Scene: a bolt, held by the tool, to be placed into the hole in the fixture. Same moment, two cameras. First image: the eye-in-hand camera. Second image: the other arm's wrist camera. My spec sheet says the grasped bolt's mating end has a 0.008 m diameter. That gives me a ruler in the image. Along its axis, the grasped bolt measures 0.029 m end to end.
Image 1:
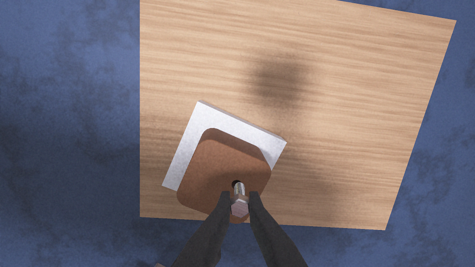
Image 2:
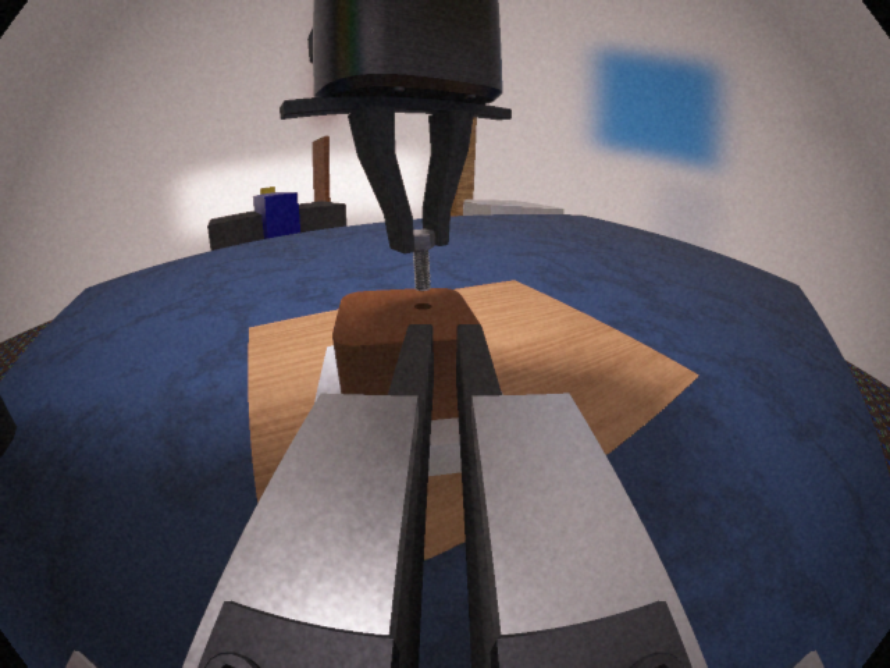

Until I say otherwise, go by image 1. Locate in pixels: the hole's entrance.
(236,184)
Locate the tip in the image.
(239,186)
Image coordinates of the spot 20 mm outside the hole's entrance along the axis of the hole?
(238,198)
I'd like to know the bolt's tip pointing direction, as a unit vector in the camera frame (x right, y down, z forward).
[0.00, -0.25, 0.97]
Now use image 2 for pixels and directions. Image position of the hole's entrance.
(422,306)
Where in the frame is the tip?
(422,288)
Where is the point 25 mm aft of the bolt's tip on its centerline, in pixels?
(420,239)
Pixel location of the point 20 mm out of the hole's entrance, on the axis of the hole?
(423,267)
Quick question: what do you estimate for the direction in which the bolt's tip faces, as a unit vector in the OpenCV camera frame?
[0.03, 0.87, 0.49]
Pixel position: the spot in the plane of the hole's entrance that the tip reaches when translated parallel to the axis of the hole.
(422,303)
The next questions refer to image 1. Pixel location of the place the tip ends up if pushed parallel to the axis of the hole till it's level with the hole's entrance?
(238,181)
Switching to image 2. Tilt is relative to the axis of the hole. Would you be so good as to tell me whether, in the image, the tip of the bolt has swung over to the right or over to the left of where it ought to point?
It has swung 3.4° over to the right.
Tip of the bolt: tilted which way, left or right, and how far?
3.4° to the right
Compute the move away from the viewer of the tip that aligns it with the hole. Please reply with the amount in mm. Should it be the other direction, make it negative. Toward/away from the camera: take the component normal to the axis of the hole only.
-3
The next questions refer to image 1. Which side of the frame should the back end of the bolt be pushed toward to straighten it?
Right
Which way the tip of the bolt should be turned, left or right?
It should be turned to the left.
